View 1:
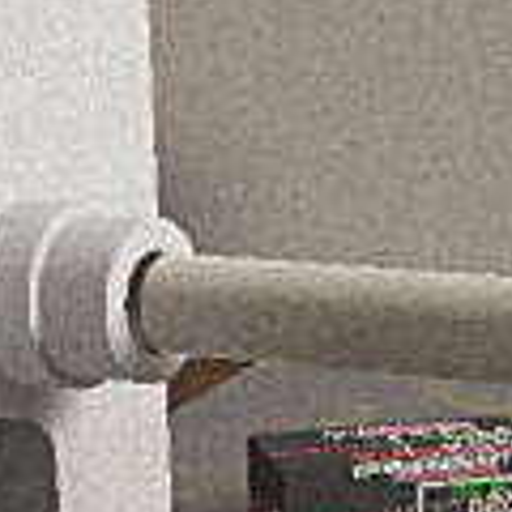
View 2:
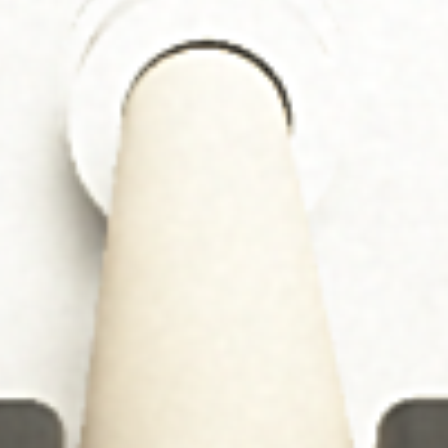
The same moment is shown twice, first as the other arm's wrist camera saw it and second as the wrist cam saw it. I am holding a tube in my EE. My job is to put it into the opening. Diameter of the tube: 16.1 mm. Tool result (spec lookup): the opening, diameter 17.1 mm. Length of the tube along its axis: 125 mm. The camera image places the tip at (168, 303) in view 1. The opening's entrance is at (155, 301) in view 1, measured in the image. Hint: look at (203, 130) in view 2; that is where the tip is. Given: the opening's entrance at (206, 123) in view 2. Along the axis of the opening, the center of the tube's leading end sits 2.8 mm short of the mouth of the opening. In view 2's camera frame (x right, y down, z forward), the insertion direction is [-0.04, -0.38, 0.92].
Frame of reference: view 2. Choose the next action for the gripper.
It's lined up and straight, so guide it straight in.
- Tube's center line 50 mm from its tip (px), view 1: (446, 326)
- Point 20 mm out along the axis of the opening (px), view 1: (261, 310)
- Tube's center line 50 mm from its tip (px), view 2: (209, 274)
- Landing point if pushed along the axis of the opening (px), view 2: (203, 124)
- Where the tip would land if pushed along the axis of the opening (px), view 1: (154, 302)
